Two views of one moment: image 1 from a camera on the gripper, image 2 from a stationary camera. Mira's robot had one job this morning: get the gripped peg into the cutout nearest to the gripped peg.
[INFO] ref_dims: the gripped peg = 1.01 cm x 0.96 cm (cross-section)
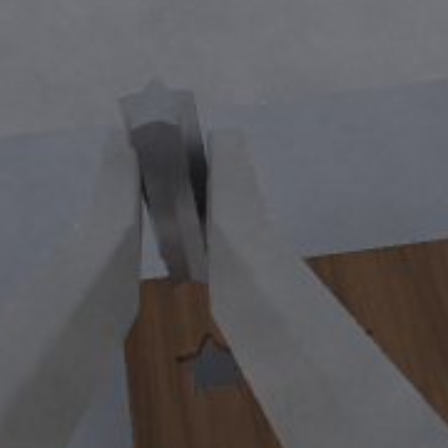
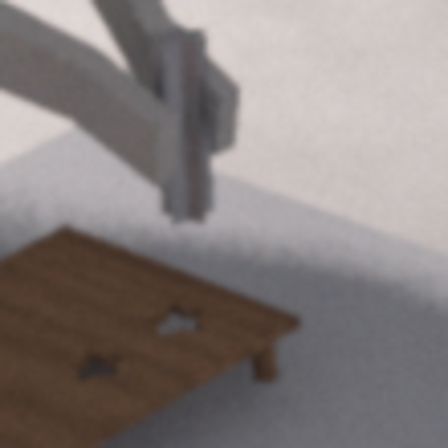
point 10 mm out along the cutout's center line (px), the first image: (210, 332)
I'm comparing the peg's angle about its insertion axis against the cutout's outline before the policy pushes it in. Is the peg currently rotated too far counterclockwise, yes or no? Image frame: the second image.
No.
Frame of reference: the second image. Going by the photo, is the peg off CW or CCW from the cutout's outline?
It's off 7° CW.
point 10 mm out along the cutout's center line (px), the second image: (171, 273)
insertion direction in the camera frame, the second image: [0.10, 0.87, 0.49]
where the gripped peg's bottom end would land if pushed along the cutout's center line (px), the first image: (198, 342)
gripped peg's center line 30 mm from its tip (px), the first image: (162, 137)
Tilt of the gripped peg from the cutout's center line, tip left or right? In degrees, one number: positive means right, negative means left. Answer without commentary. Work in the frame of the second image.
-3
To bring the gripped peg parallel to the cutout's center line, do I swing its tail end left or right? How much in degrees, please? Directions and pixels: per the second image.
left, 3°
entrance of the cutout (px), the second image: (176, 319)
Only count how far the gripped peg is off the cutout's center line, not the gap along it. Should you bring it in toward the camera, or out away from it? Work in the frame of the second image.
Out away from it
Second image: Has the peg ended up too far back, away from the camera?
No
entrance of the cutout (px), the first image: (213, 363)
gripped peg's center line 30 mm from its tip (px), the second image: (180, 67)
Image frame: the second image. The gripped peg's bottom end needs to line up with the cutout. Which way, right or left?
left
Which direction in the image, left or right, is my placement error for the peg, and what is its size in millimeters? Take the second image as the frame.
Right, 4 mm
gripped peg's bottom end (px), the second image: (187, 215)
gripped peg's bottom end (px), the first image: (191, 263)
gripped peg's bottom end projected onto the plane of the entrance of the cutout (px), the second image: (199, 322)
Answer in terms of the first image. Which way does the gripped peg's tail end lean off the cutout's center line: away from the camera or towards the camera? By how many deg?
0°
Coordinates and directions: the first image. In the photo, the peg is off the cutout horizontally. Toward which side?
The left side
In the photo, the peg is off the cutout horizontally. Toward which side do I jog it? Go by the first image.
The right side
